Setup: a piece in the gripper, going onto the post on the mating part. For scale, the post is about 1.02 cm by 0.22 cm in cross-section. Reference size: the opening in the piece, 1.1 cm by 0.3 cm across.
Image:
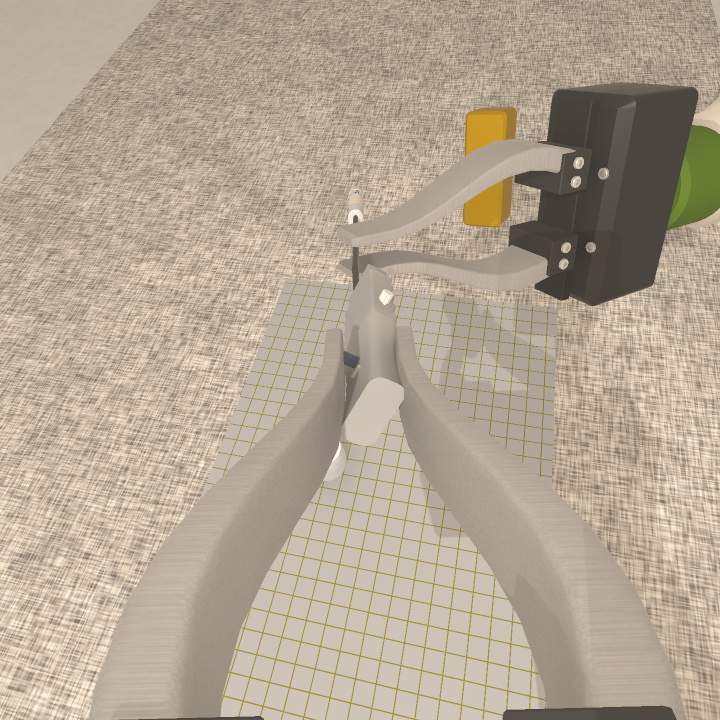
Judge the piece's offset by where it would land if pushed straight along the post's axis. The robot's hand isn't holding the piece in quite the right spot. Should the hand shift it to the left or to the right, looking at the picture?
It should shift it to the left.
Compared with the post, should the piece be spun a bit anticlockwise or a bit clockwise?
anticlockwise
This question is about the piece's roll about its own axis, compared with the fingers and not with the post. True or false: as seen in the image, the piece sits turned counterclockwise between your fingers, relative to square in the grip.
False
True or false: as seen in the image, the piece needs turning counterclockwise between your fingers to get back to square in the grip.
True
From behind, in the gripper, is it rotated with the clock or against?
with
